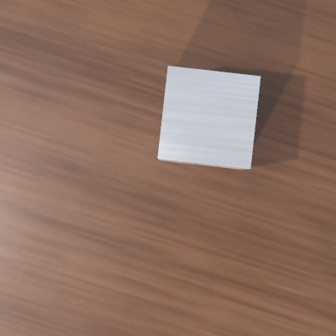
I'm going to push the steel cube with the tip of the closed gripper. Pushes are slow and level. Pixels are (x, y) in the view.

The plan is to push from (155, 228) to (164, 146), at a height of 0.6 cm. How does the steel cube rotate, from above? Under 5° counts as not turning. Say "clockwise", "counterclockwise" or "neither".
clockwise
